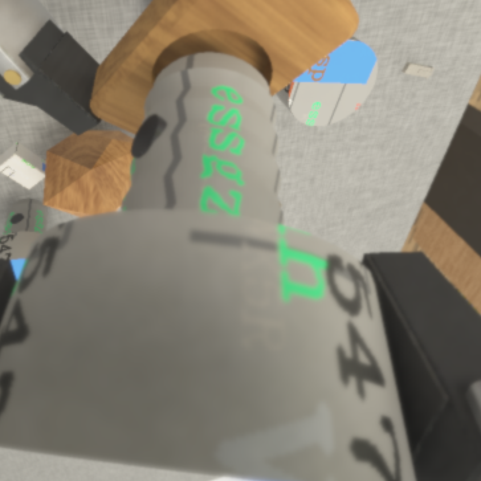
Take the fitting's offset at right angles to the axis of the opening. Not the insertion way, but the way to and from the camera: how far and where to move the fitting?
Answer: 3 mm closer to the camera
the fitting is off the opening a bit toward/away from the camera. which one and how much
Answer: away, 3 mm
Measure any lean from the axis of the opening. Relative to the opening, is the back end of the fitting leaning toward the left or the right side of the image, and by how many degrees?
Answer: Toward the left side, 6 degrees
